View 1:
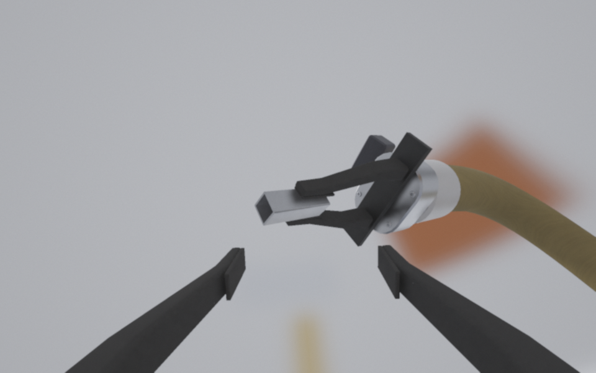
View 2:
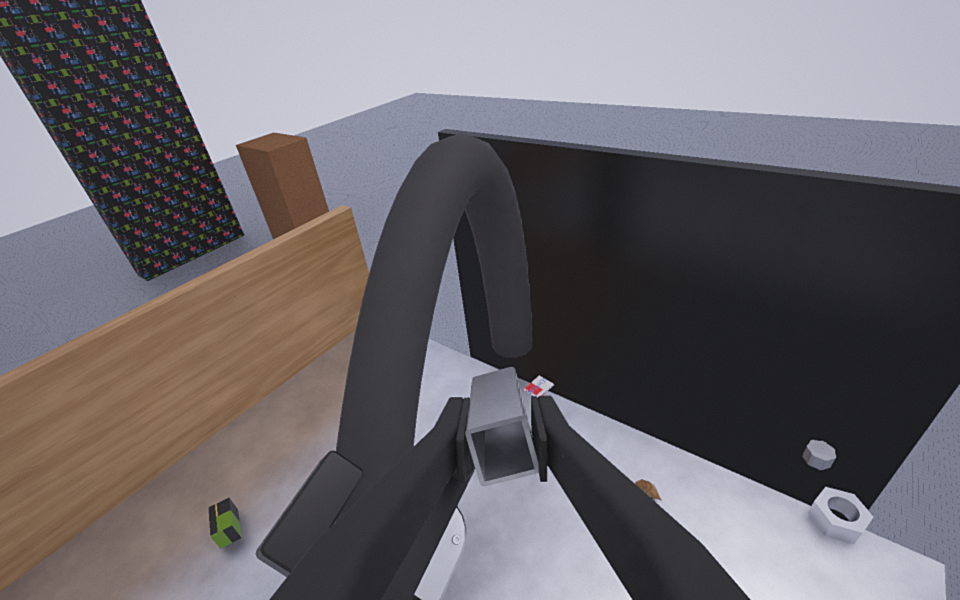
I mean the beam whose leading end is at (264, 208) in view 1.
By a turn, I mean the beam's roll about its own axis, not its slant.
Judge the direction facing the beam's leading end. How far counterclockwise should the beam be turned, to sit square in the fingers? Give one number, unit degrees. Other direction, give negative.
14
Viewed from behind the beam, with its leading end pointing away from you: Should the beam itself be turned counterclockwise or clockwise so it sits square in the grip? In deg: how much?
14 degrees clockwise
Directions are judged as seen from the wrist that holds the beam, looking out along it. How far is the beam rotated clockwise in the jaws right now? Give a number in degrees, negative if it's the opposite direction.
-14
